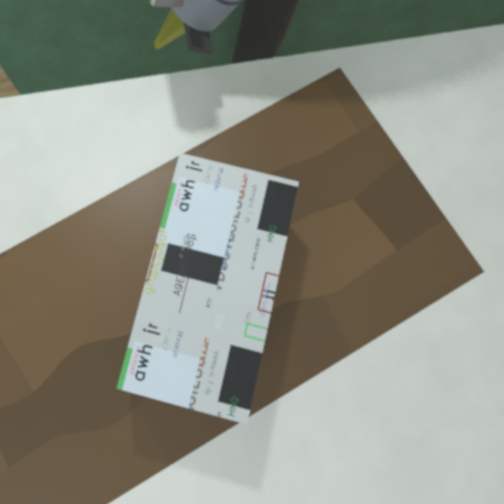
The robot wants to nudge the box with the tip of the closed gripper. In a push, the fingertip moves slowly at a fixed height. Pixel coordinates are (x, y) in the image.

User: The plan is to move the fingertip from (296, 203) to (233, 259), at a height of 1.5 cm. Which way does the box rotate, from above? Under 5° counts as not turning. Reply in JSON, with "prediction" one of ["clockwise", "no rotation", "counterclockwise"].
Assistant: {"prediction": "counterclockwise"}
